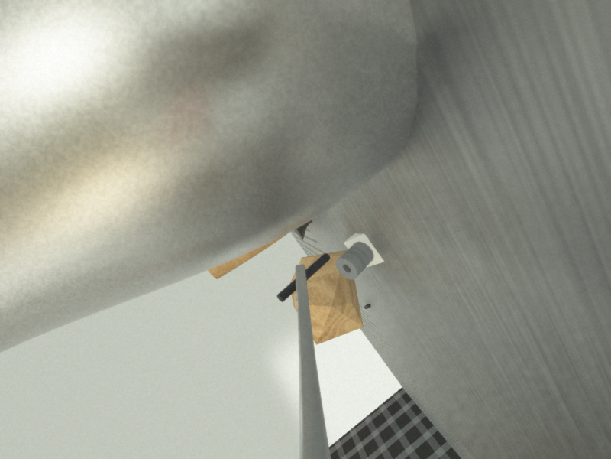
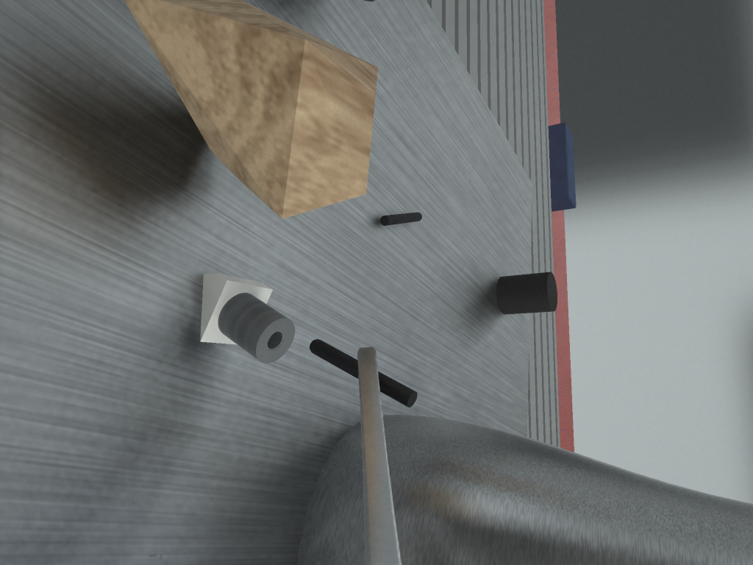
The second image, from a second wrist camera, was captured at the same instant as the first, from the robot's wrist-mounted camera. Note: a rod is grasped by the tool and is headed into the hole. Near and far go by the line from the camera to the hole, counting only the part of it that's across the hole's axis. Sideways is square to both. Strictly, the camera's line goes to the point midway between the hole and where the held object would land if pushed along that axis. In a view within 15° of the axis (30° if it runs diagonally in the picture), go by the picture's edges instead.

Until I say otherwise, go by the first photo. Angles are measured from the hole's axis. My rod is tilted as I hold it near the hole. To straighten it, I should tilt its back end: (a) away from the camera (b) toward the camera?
b

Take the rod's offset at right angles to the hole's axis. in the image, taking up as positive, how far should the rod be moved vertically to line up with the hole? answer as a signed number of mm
-11 mm
